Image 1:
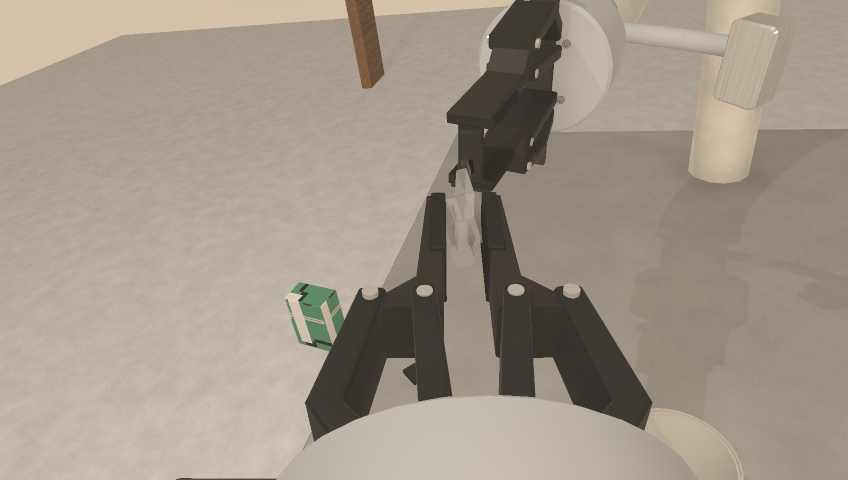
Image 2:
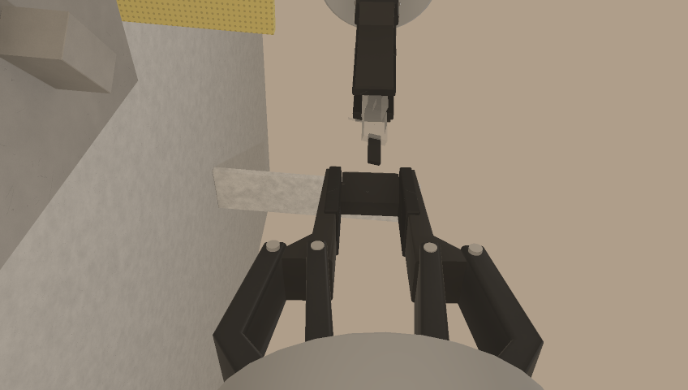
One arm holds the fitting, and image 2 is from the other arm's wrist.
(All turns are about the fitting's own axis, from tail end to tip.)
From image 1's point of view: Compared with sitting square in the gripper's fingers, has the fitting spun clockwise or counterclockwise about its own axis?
counterclockwise
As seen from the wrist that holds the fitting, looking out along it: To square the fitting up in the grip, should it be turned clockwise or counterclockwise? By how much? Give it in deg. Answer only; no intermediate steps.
clockwise, 17.3°
